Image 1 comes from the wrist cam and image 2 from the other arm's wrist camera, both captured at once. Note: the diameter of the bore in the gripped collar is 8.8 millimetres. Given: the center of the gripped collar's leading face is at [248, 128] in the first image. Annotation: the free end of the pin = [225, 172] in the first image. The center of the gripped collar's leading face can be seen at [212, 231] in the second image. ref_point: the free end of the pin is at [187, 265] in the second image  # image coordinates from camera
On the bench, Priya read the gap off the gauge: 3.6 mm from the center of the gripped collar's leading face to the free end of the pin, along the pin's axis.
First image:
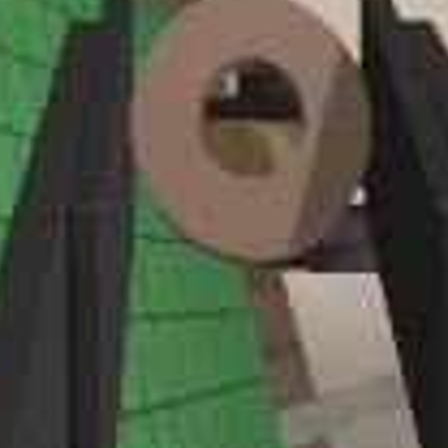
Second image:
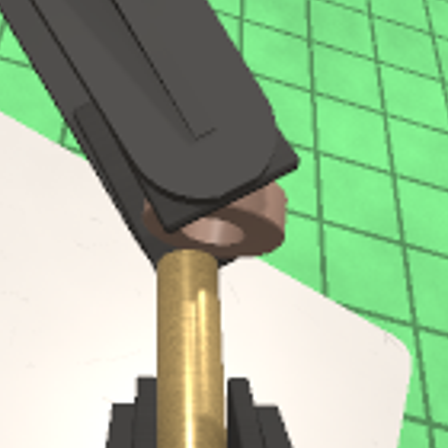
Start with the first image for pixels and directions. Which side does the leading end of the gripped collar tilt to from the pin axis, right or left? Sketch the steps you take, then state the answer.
Leading end at [248, 128]
10 mm back along its center line: [251, 105]
If it were straight, that would be at [231, 127]
The difference has a component of 20.5 px right
At about 12.69 px/mm, that's 20.5 / 12.69 = 1.6 mm
Its back end leans asin(1.6 / 10) = 9° that way, so its leading end points left
Answer: Left

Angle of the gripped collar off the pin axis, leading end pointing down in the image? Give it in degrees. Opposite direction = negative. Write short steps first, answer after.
Leading end at [248, 128]
10 mm back along its center line: [251, 105]
If it were straight, that would be at [231, 127]
The difference has a component of 22.4 px up in the image
At about 14.49 px/mm, that's 22.4 / 14.49 = 1.5 mm
Its back end leans asin(1.5 / 10) = 9° that way, so its leading end points down in the image
Answer: 9

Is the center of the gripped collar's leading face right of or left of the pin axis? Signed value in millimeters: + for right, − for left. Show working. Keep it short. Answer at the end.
Leading end at [248, 128], pin at [225, 172]
Gap along the axis ≈ 3.6 mm
Pushed straight on, it lands at [254, 128]
Its miss has a component of 29.5 px right
Scale that way ≈ 11.38 px/mm
Offset = 29.5 / 11.38 = 2.6 mm
Answer: 2.6

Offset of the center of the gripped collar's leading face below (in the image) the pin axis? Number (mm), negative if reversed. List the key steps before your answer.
Leading end at [248, 128], pin at [225, 172]
Gap along the axis ≈ 3.6 mm
Pushed straight on, it lands at [254, 128]
Its miss has a component of 44.2 px up in the image
Scale that way ≈ 13.15 px/mm
Offset = 44.2 / 13.15 = 3.4 mm
Answer: -3.4
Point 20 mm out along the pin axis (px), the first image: [184, 180]
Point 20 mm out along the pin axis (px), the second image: [184, 144]
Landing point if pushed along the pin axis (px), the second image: [213, 256]

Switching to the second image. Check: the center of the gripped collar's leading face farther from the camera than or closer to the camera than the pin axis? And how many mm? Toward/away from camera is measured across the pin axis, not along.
Closer, 2.4 mm

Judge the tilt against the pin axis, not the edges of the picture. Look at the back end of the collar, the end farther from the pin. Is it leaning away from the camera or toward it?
Toward it

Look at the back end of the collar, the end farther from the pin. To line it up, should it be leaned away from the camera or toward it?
Away
